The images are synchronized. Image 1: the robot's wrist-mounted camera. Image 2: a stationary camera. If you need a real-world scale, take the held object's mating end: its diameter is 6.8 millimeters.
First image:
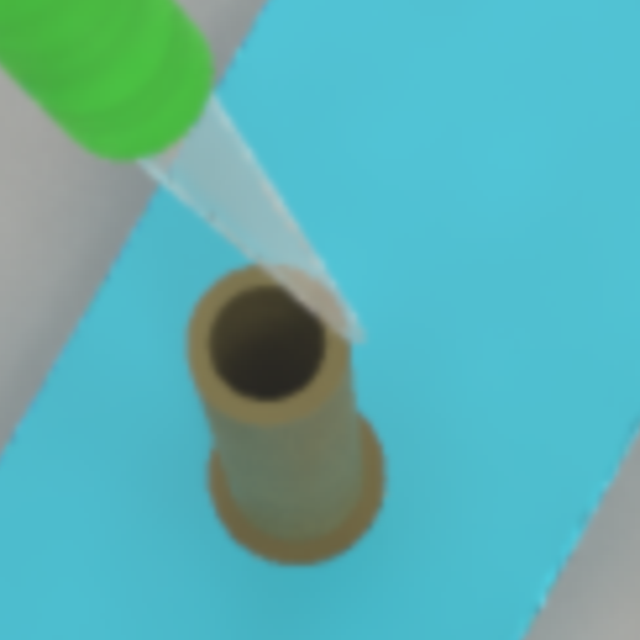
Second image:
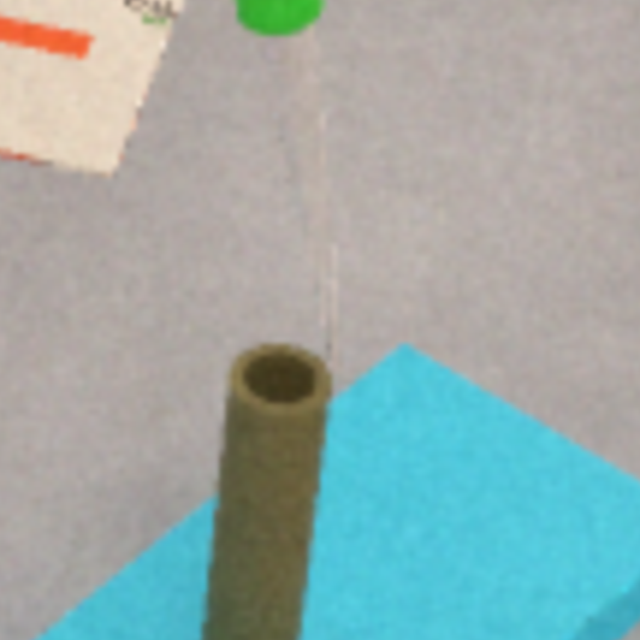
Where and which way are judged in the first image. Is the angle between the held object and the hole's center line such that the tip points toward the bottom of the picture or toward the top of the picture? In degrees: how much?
4.3 degrees down
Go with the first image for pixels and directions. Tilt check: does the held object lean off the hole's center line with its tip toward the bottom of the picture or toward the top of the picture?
down
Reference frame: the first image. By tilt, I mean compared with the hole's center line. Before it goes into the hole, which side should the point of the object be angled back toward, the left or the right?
It should be angled back toward the left.
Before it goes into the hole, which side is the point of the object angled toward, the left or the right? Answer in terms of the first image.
It's angled toward the right.
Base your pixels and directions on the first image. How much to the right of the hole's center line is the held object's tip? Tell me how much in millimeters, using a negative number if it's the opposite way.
+6.6
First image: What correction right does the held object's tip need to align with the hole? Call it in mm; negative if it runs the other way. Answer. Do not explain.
-6.6
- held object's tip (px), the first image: (355, 335)
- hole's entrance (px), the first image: (267, 343)
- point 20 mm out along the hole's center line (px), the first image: (250, 272)
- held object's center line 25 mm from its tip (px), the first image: (256, 221)
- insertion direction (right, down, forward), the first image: [0.23, 0.16, 0.96]
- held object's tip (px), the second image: (338, 370)
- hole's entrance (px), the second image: (280, 378)
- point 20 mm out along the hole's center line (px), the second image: (295, 247)
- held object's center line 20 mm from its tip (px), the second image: (315, 228)
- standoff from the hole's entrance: 2.8 mm
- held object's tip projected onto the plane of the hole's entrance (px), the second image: (335, 388)
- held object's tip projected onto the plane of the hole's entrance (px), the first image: (356, 344)
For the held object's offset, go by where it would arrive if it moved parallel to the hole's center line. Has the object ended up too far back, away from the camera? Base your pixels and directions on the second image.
No
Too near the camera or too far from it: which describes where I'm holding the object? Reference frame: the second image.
Too near the camera.
